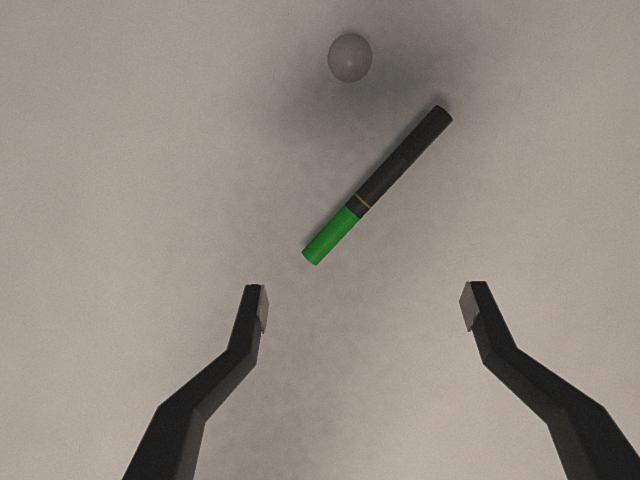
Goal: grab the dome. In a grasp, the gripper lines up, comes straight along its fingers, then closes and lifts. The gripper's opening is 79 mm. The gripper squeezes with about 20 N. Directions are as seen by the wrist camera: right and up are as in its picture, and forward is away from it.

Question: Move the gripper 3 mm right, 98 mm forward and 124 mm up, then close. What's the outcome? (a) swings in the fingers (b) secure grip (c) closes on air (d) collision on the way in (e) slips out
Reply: c

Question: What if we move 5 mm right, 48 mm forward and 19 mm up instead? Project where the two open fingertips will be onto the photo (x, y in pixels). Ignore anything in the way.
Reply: (288, 246) and (435, 243)

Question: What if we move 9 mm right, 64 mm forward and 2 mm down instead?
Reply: (298, 281) and (434, 279)

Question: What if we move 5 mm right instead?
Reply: (280, 294) and (475, 291)

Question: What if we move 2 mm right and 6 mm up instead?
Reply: (273, 279) and (468, 276)
